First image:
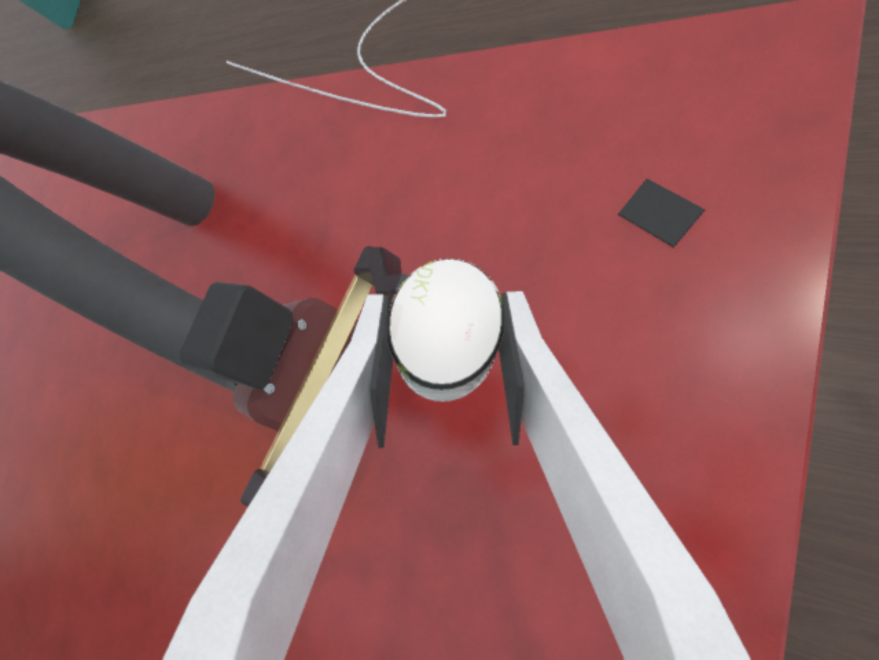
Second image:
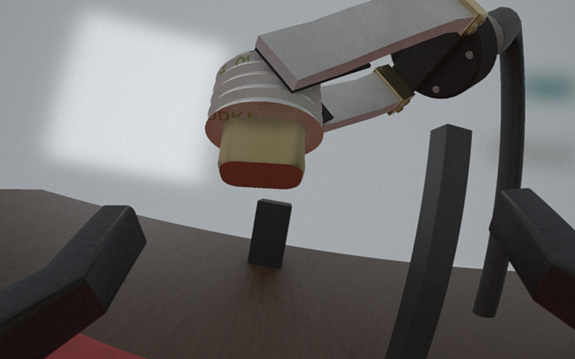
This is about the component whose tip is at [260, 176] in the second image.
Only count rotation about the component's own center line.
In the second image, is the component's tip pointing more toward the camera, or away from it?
toward
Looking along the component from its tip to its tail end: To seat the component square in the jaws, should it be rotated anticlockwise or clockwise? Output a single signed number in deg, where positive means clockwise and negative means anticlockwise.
+13
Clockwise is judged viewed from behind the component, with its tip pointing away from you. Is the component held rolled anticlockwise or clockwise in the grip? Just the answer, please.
clockwise
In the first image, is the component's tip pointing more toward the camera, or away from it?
away
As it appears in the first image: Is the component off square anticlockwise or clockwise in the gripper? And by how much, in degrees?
13° clockwise
